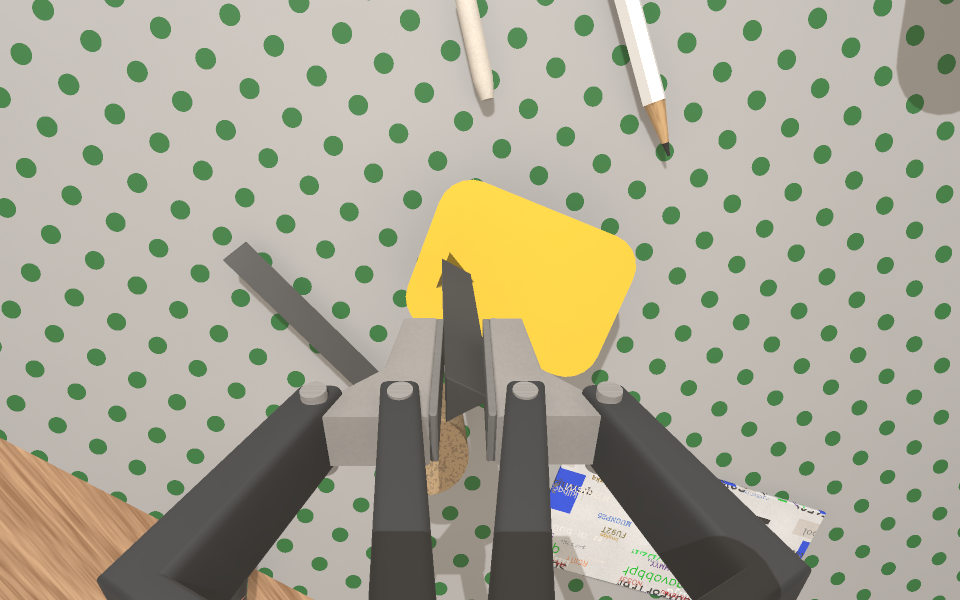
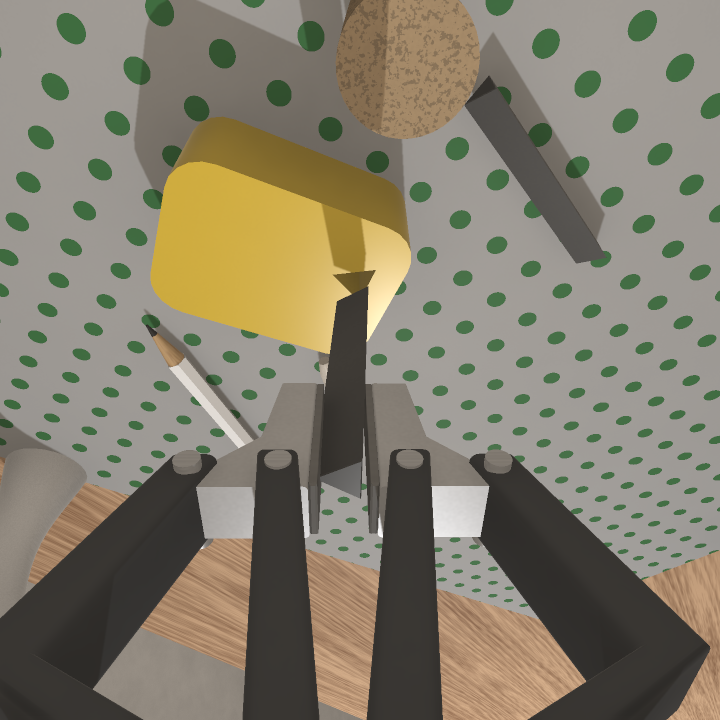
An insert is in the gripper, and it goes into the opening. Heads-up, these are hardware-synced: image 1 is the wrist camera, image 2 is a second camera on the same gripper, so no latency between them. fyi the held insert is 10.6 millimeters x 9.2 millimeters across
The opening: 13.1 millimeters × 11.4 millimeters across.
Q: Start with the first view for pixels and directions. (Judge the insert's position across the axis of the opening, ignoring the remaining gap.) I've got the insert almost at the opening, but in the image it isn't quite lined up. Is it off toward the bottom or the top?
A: top
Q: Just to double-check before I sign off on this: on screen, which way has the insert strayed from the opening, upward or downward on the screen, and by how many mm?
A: Upward, 1.4 mm
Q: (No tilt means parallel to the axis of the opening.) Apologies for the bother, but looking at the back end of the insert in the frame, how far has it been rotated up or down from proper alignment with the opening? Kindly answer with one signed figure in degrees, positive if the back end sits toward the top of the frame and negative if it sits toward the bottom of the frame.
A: -11°
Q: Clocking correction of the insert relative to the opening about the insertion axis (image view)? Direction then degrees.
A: CW 21 deg
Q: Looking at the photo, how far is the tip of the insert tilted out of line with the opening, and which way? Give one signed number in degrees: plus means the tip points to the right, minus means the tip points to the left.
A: -2°
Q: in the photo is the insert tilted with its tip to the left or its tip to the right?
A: left
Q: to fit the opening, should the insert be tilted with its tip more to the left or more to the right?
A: right
